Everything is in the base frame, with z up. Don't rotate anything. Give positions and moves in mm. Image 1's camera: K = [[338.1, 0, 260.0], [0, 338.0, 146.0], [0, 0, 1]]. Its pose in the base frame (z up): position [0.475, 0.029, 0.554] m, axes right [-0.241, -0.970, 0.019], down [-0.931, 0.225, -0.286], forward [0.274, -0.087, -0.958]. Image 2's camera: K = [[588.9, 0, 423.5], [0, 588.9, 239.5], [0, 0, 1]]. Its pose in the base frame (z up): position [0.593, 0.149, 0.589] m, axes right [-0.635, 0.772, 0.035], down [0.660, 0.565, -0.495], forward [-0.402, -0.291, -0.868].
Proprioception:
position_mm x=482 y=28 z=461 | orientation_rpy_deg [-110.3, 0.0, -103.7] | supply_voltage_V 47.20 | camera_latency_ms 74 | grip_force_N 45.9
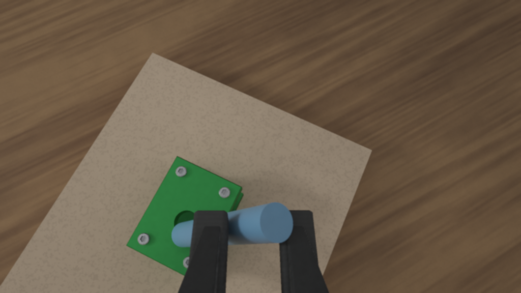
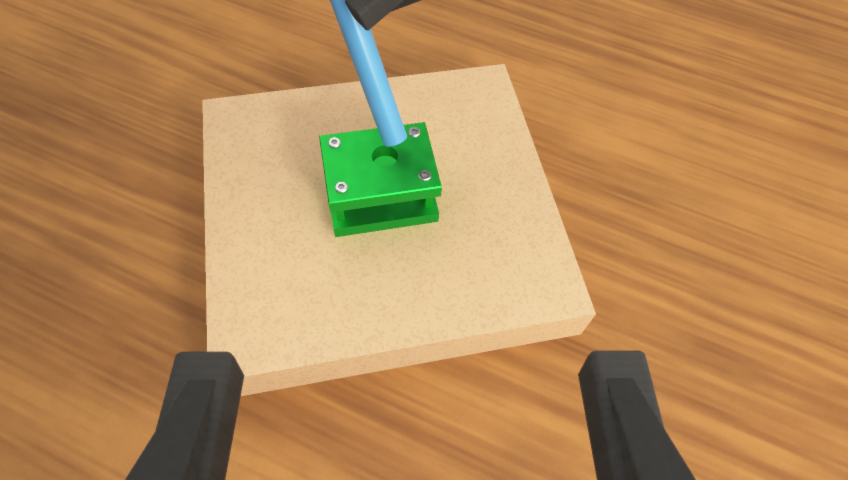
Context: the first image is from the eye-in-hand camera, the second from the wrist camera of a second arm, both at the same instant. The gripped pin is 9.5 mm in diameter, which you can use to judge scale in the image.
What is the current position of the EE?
x=482 y=28 z=461
